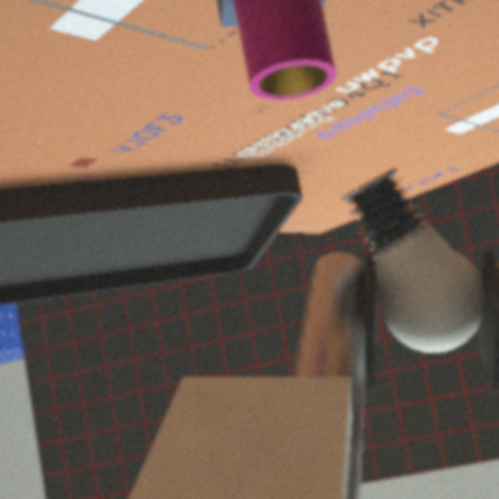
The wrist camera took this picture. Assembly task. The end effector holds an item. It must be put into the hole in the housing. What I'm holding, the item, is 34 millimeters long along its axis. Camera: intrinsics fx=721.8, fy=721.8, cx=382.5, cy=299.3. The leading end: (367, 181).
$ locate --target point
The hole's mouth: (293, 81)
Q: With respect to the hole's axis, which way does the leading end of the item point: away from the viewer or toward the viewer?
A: Toward

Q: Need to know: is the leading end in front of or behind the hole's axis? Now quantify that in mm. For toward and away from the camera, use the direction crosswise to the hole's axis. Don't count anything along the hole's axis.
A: 1.4 mm behind

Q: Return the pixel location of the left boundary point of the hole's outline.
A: (259, 88)

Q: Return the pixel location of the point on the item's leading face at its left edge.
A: (340, 197)

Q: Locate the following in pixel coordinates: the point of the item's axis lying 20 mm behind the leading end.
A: (421, 278)

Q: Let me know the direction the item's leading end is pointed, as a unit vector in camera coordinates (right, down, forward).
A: [-0.49, -0.86, -0.16]

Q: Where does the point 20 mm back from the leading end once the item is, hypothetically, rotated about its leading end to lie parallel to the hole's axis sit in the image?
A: (390, 290)

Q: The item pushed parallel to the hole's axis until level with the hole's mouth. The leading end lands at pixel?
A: (345, 74)

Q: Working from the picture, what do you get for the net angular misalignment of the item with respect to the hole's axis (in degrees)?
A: 23
